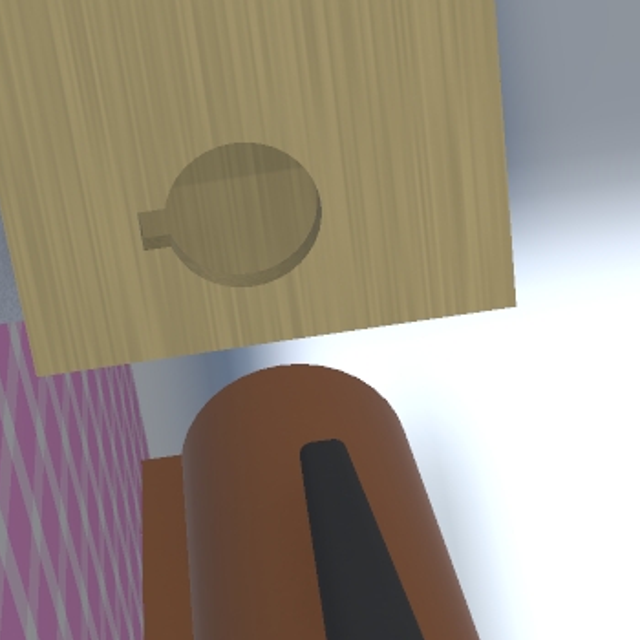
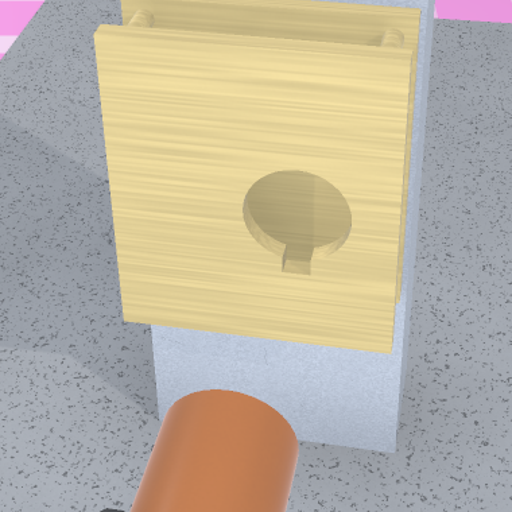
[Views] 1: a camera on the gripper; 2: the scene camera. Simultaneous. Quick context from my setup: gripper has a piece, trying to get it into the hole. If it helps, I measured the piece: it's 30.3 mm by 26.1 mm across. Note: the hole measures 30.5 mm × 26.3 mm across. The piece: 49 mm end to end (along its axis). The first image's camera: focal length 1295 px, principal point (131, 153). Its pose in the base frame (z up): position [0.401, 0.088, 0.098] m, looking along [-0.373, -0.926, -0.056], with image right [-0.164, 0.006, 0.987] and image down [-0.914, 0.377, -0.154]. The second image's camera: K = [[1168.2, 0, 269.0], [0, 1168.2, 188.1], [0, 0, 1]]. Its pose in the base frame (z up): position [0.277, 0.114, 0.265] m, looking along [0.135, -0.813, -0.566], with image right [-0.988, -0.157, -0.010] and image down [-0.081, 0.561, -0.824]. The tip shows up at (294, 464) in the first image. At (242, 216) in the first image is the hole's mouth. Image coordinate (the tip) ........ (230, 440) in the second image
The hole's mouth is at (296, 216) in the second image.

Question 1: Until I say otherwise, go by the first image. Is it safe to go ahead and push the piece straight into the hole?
Yes. It's lined up and straight, so guide it straight in.
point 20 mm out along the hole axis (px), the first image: (253, 267)
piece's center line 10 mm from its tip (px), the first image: (305, 517)
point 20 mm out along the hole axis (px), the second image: (281, 268)
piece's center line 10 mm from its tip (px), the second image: (218, 481)
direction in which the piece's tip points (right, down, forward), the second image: [0.19, -0.56, 0.81]
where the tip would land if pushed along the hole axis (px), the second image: (296, 216)
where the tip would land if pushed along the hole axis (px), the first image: (243, 216)
